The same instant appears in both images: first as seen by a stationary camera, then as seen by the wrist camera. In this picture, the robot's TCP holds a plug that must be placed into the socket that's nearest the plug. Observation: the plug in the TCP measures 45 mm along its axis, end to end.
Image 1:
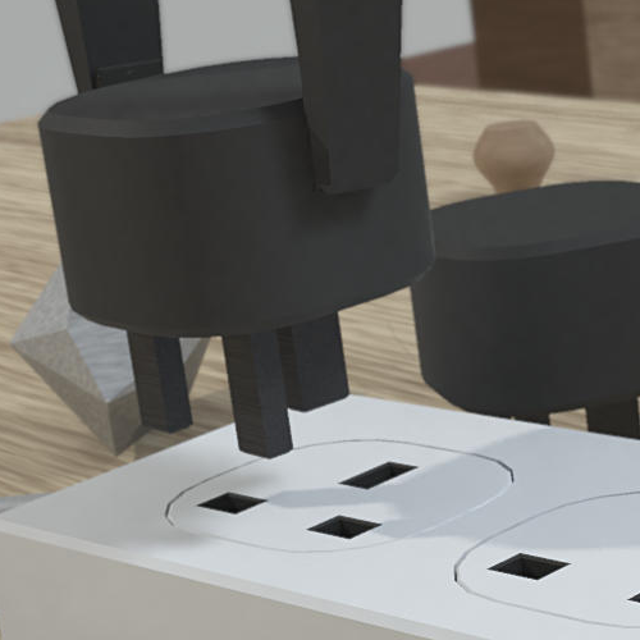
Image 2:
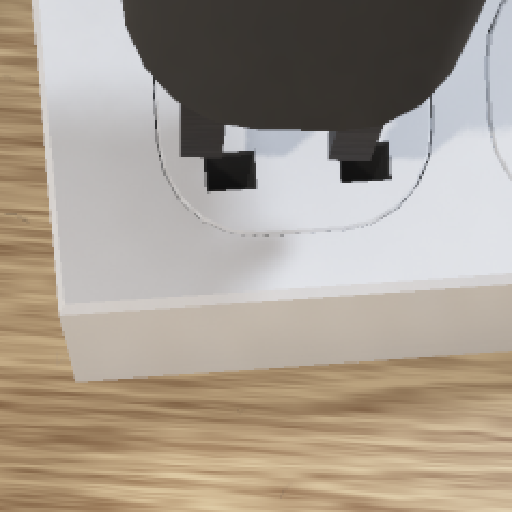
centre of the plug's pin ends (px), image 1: (274, 419)
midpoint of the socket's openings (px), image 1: (338, 492)
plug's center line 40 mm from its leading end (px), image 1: (229, 122)
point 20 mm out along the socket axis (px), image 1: (318, 349)
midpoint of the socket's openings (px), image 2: (293, 105)
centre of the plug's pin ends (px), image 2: (275, 79)
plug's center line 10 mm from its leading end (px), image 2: (287, 14)
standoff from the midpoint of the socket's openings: 11.2 mm
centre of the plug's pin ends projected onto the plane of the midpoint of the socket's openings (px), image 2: (265, 140)
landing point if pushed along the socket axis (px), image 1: (286, 499)
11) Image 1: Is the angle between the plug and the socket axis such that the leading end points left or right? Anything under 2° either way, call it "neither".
neither
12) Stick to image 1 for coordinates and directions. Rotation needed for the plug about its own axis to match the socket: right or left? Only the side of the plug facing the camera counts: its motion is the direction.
right
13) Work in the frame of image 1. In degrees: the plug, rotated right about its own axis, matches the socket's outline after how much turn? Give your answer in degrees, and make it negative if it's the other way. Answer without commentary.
4.9
